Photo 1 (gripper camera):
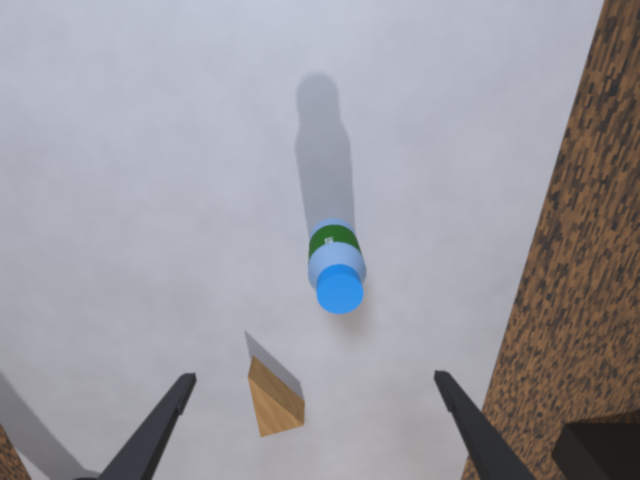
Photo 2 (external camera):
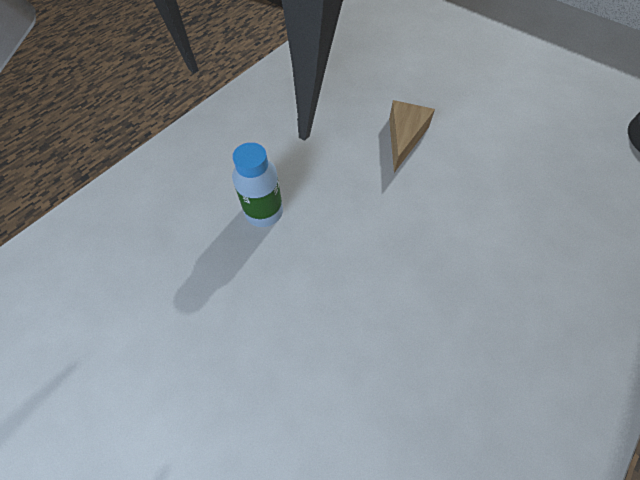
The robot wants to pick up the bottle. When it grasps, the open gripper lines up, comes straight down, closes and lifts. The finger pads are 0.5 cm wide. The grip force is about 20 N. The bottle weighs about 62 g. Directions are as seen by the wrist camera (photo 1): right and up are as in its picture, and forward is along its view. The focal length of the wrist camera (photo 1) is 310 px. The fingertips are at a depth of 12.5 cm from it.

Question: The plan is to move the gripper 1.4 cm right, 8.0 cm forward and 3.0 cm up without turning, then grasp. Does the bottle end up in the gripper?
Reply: Yes
